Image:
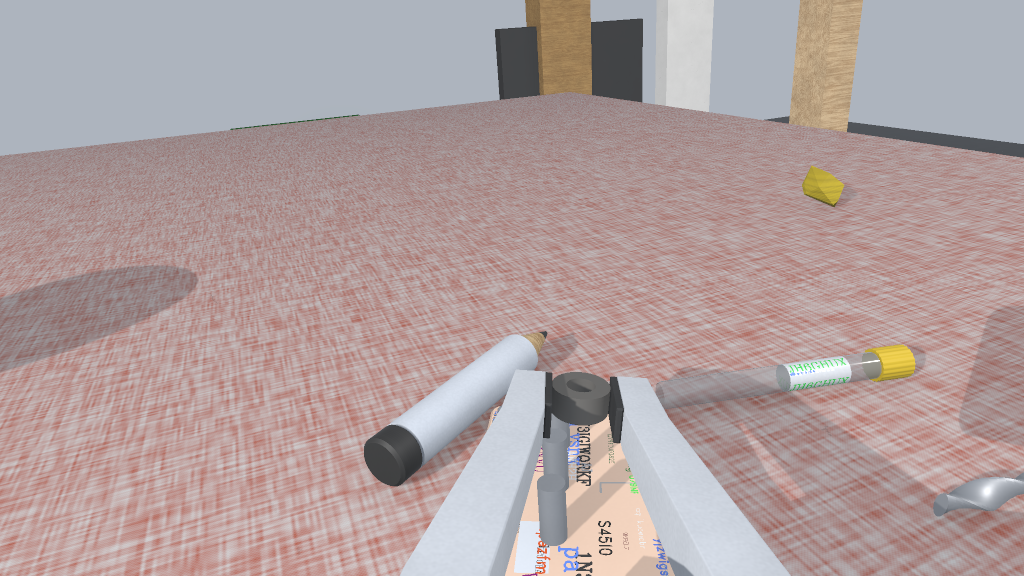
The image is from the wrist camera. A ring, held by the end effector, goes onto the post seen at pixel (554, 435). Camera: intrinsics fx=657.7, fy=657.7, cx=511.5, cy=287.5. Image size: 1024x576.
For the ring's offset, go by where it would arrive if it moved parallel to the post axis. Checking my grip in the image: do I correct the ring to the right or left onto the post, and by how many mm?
Left, 7 mm

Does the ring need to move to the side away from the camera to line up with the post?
Yes

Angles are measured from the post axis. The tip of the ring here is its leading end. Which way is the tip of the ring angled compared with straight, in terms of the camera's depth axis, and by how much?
Toward the camera, 2.9°

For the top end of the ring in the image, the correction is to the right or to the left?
left

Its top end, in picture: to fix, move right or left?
left
